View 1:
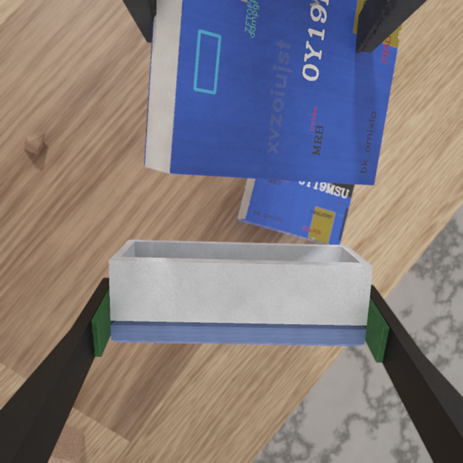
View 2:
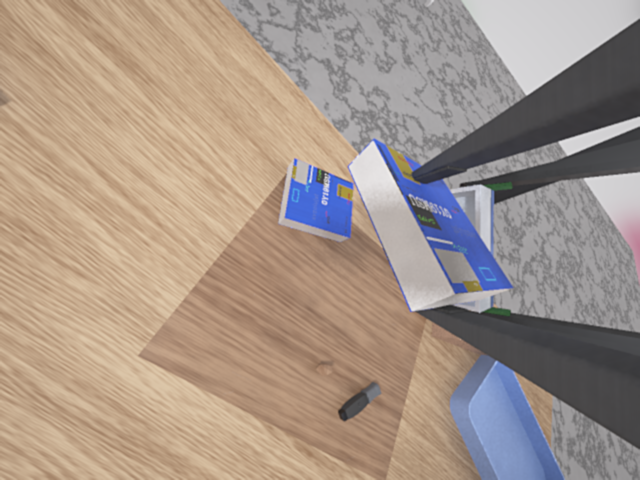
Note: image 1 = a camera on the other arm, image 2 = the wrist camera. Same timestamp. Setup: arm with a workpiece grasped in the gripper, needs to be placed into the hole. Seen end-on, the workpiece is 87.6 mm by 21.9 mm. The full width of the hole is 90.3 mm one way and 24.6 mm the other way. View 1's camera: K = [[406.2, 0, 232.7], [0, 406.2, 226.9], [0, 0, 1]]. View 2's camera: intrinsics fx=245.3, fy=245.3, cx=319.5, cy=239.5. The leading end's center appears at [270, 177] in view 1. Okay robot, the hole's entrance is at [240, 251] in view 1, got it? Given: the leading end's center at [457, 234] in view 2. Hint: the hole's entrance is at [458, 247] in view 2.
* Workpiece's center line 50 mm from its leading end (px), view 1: [288, 29]
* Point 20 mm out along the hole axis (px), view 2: [447, 247]
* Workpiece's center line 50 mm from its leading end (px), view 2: [421, 224]
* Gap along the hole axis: 31.2 mm
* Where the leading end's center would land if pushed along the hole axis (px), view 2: [474, 236]
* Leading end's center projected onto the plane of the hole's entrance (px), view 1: [266, 259]

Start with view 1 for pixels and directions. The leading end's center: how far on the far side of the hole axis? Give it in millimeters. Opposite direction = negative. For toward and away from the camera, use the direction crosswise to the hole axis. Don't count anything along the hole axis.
-10.8

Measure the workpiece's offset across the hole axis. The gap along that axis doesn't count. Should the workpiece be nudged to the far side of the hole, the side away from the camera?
Yes

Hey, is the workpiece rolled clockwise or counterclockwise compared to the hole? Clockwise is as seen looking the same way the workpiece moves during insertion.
Counterclockwise

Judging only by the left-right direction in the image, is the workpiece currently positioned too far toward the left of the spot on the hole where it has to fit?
No

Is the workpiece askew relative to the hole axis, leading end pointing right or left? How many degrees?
Left, 4°

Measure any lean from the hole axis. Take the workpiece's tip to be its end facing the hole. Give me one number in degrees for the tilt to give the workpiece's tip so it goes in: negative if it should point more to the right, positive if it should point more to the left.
-4°

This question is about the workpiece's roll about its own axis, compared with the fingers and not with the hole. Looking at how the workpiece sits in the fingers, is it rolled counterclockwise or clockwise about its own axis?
Counterclockwise
